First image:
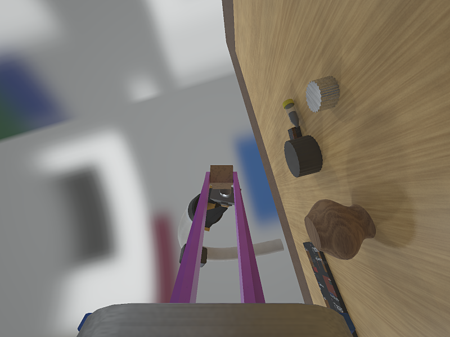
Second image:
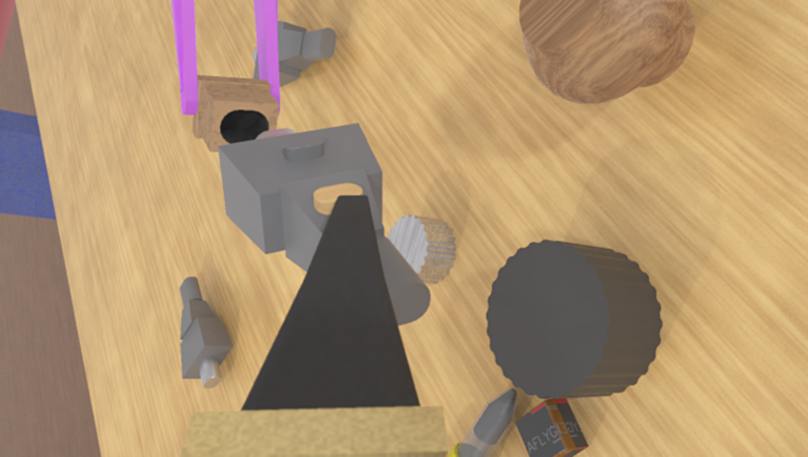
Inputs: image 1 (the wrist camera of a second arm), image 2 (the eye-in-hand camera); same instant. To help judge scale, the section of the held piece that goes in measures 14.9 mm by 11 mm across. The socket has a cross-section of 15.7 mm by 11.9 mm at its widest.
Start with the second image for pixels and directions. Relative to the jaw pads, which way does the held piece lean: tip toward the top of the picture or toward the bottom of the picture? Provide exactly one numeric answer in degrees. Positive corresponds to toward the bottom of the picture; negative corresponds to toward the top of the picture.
-2
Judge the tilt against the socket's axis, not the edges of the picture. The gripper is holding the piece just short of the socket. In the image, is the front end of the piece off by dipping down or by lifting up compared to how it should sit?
up
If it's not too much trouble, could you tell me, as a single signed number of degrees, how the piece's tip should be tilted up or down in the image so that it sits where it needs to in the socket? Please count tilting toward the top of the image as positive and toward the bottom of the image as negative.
-4°
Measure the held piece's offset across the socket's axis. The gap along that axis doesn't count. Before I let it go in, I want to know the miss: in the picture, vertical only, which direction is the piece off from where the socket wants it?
Up
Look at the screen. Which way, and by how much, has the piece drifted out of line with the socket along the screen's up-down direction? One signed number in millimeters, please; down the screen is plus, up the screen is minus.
-1.9 mm
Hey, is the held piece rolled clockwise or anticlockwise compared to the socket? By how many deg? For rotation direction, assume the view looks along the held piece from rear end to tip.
anticlockwise, 11 degrees
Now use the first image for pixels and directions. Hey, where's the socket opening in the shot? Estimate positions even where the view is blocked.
(221, 181)
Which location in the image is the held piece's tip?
(225, 190)
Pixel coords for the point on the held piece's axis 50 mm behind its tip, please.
(226, 198)
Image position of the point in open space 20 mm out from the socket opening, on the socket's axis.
(222, 187)
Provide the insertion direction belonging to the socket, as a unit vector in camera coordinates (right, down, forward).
[0.00, -0.42, -0.91]
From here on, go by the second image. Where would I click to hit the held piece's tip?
(276, 145)
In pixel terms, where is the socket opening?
(244, 127)
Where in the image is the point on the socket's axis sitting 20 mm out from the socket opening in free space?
(259, 149)
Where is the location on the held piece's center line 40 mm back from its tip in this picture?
(322, 209)
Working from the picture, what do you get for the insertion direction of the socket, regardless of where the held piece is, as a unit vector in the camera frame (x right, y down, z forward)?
[-0.39, -0.43, 0.81]
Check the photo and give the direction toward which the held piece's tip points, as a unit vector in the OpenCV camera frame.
[-0.41, -0.48, 0.78]
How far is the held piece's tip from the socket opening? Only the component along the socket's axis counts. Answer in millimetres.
23.6 mm
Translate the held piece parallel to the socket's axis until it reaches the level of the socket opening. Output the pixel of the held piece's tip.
(257, 120)
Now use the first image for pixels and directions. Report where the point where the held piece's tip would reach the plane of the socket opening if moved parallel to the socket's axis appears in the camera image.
(225, 184)
